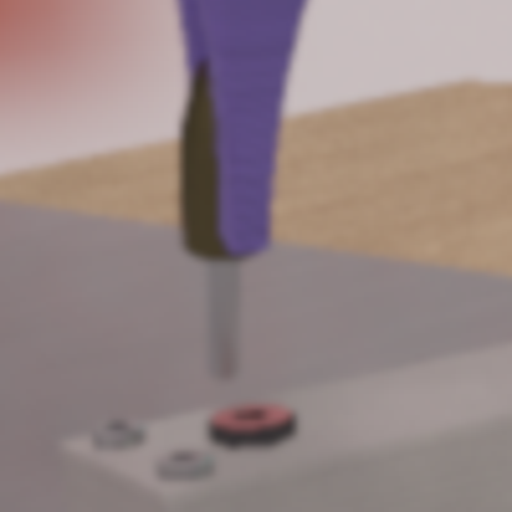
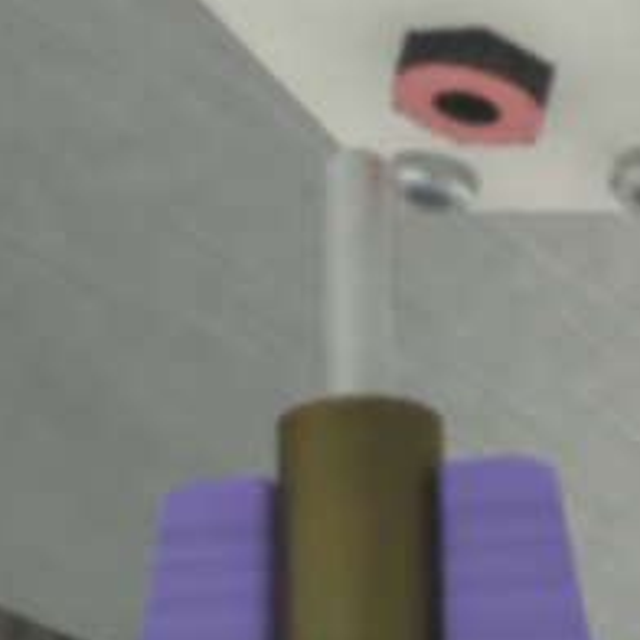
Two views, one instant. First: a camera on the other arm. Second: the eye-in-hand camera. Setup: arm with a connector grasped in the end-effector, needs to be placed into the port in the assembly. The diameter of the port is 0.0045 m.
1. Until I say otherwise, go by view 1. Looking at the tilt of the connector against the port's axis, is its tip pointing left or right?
Left
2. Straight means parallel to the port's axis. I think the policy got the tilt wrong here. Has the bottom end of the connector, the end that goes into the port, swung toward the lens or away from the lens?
away
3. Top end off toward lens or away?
toward
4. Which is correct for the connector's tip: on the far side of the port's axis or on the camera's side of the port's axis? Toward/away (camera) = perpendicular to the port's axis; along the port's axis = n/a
Far side
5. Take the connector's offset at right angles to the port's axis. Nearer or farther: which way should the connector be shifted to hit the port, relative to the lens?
Nearer
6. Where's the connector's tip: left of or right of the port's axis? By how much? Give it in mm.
3 mm left
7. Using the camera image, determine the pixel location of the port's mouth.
(251, 415)
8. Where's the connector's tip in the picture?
(224, 375)
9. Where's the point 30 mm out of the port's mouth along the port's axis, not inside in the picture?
(230, 165)
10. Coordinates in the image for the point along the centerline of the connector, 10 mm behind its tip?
(224, 302)
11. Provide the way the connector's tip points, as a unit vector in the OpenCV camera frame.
[0.02, 0.86, 0.50]
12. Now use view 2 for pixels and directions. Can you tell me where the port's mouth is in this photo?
(466, 107)
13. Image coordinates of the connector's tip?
(355, 158)
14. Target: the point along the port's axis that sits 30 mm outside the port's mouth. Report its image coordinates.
(338, 569)
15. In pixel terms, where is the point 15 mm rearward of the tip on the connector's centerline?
(359, 379)
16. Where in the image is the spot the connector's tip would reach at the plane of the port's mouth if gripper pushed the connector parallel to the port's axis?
(370, 107)
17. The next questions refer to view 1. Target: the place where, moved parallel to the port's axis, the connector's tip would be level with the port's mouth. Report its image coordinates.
(226, 404)
